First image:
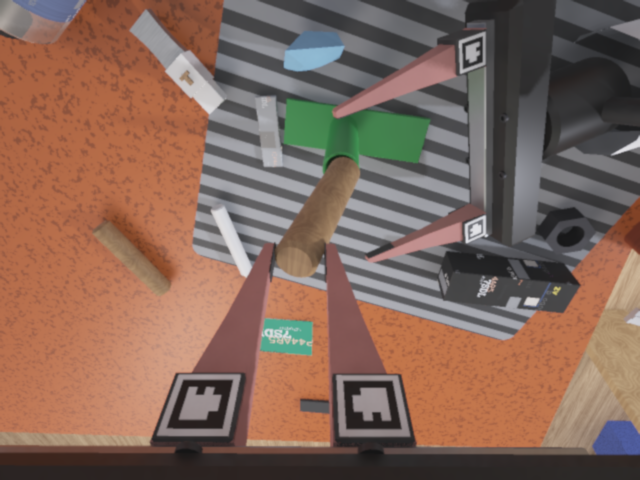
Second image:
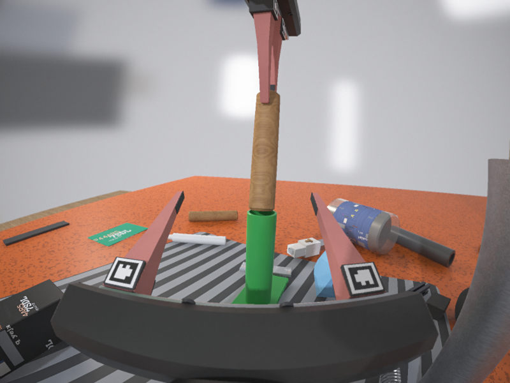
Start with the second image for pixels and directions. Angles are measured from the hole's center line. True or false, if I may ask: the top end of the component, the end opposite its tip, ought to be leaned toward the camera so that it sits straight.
True

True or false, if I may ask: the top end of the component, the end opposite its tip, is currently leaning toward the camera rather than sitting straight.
False

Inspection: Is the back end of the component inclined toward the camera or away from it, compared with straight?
The back end is inclined 12.0° away from the camera.

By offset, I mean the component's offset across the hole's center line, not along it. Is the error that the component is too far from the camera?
No

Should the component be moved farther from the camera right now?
Yes
